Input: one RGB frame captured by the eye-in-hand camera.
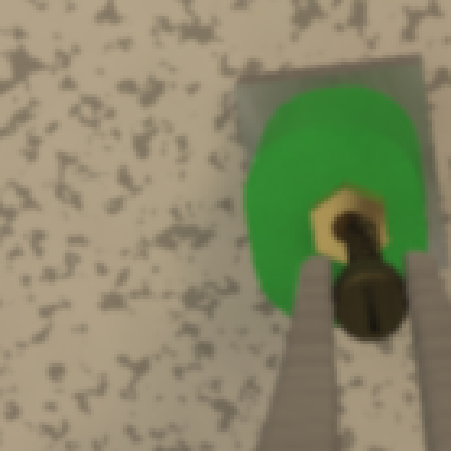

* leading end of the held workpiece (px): (361, 232)
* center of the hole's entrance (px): (349, 228)
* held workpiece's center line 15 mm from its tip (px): (367, 275)
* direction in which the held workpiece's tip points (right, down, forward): [-0.06, -0.17, 0.98]
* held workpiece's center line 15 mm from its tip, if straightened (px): (357, 278)
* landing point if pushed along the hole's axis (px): (361, 231)
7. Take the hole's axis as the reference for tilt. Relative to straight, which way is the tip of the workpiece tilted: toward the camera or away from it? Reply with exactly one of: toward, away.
away
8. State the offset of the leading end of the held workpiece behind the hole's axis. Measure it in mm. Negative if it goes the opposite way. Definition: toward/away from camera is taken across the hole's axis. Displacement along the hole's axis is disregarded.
0.3
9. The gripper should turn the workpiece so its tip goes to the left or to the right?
So the tip goes to the right.
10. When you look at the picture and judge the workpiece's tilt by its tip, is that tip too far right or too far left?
The tip is too far left.
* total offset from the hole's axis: 1.8 mm
